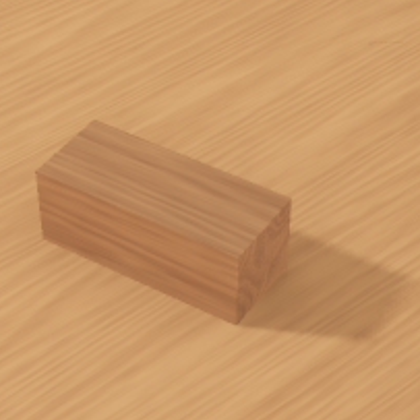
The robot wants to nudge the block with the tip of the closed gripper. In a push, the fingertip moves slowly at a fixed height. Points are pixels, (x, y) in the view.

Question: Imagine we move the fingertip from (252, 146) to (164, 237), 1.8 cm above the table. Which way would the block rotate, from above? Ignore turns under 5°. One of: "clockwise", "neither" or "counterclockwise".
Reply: clockwise
